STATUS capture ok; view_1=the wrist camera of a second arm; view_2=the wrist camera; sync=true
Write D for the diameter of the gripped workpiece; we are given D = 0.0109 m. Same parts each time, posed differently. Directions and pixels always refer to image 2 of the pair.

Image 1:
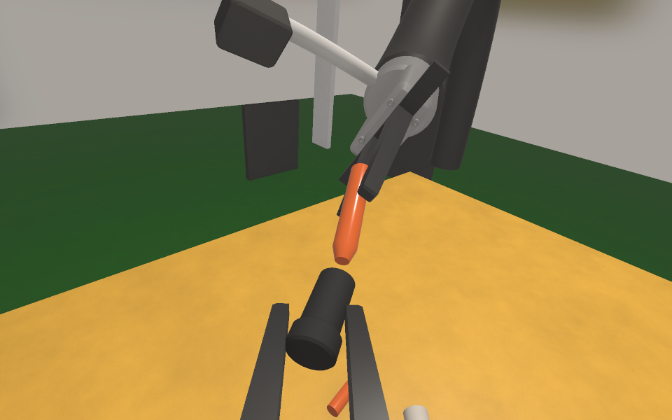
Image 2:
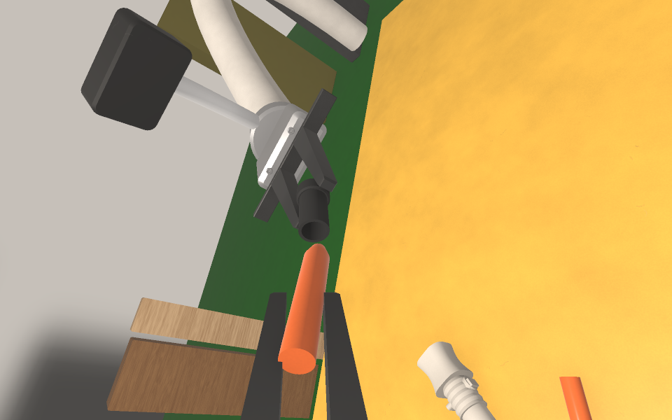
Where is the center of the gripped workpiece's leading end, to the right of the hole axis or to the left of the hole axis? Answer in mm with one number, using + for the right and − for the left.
2

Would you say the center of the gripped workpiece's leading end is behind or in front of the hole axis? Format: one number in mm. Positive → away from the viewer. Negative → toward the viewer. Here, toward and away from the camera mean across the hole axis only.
0

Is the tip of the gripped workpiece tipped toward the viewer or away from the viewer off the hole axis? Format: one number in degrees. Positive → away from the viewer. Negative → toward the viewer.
12
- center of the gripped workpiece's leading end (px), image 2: [318, 249]
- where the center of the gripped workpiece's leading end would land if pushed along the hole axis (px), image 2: [317, 230]
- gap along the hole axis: 12 mm

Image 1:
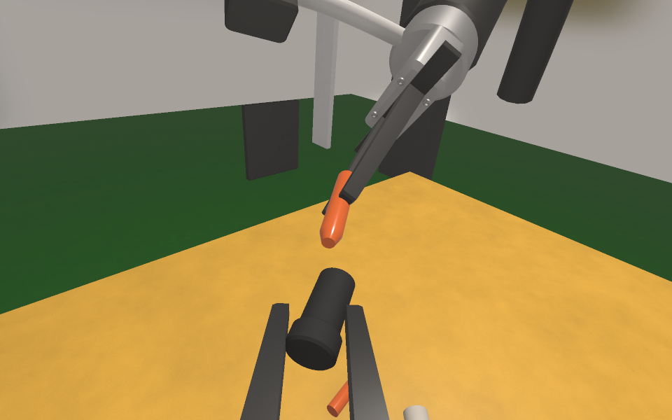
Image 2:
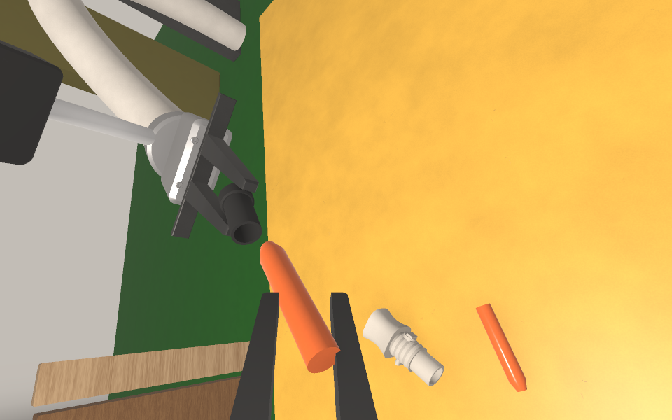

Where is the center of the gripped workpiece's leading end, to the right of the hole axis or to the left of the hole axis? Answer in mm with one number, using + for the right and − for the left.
7

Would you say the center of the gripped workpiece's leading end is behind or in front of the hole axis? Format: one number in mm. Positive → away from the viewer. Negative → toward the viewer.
-7

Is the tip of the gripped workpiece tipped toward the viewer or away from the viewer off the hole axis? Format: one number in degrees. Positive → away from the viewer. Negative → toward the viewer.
5
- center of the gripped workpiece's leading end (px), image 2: [268, 247]
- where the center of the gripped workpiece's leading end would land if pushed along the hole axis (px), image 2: [257, 217]
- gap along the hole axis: 21 mm

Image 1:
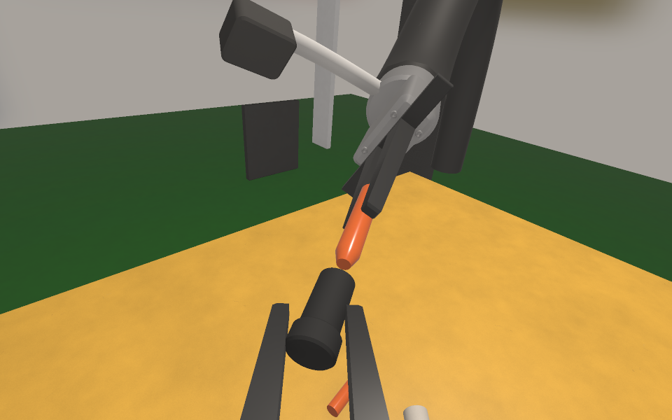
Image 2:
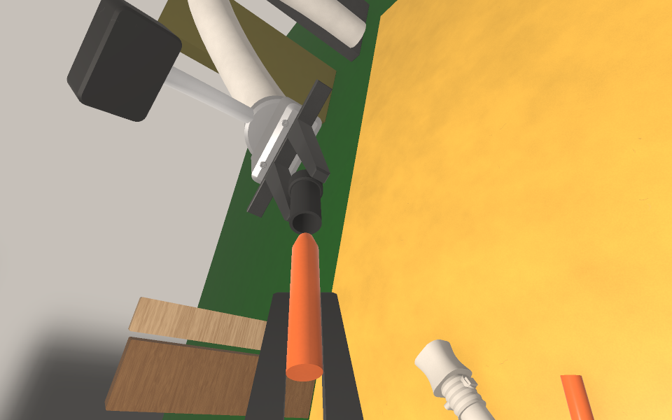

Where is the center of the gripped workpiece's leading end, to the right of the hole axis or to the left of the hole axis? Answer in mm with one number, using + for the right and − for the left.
0

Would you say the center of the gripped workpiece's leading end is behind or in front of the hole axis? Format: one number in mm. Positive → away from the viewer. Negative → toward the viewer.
0

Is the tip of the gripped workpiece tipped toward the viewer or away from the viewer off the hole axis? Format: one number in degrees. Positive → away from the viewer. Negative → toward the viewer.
0
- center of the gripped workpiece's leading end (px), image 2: [305, 238]
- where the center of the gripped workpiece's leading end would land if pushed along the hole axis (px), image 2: [305, 223]
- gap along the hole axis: 10 mm
